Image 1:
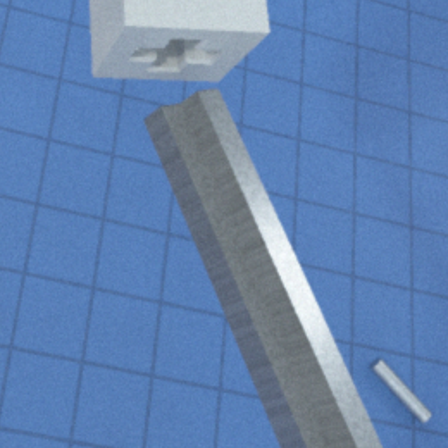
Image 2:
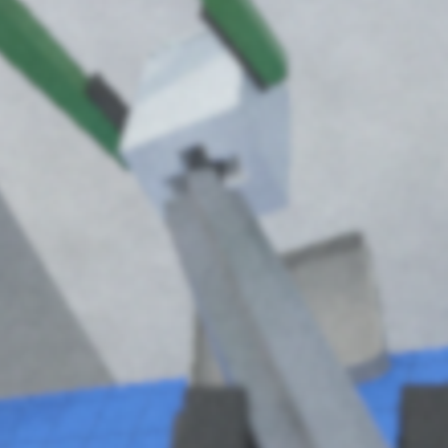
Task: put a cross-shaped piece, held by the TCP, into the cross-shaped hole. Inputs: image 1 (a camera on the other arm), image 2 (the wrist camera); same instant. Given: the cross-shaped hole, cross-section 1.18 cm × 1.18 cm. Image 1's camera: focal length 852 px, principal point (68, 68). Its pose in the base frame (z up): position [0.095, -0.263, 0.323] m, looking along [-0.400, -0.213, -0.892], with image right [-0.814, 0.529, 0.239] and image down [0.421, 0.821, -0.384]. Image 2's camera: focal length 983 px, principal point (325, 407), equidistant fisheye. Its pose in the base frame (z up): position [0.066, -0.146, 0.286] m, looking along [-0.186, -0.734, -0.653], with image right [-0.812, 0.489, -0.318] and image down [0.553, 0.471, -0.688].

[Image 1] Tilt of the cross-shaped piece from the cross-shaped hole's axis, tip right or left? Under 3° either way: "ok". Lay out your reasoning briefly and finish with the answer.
Tip at (181, 107)
30 mm back along its center line: (272, 316)
If it were straight, that would be at (198, 331)
The difference has a component of 75.6 px right
At about 7.94 px/mm, that's 75.6 / 7.94 = 9.5 mm
Its rear end leans asin(9.5 / 30) = 18° that way, so its tip points left
=> Left

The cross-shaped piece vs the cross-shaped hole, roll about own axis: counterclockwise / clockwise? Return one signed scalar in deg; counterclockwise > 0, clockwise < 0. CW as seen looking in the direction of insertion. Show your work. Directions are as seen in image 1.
Across its tip, its midline runs from (156, 125) to (207, 88)
Matched to the cross-shaped hole, that would run from (169, 121) to (193, 91)
So it's rolled about 23° clockwise
=> -23

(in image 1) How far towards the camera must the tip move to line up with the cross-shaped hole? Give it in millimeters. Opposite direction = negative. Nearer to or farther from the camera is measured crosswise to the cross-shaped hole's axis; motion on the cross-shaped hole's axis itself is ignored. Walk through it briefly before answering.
Image 1: tip at (181, 107), cross-shaped hole at (175, 56)
Image 2: tip at (202, 205), cross-shaped hole at (205, 179)
Let g be the gap along the axis, d the offset away from image 1's camera, and s the offset to the right in image 1
s ≈ 0.2 mm
In image 1 it looks 7.2 mm out along the axis: 0.94 g + 0.35 d = 7.2
In image 2 it looks 0.0 mm across the axis (right is positive): 0.78 d + 0.62 s = 0.0
Solving: g = 7.7 mm, d = -0.2 mm
=> -0.2
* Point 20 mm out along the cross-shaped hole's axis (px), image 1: (186, 194)
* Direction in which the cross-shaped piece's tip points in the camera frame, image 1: [-0.35, -0.88, 0.33]
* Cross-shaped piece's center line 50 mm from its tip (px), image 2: (286, 383)
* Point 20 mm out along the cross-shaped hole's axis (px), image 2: (195, 256)
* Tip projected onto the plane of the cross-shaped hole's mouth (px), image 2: (205, 177)
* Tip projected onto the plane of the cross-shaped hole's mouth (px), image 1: (177, 55)

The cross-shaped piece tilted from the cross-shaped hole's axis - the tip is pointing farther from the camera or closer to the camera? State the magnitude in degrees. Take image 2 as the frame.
Farther, 13°

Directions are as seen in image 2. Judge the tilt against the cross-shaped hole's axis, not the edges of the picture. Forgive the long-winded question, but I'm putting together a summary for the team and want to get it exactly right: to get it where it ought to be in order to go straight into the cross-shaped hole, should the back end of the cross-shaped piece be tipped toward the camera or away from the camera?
Away
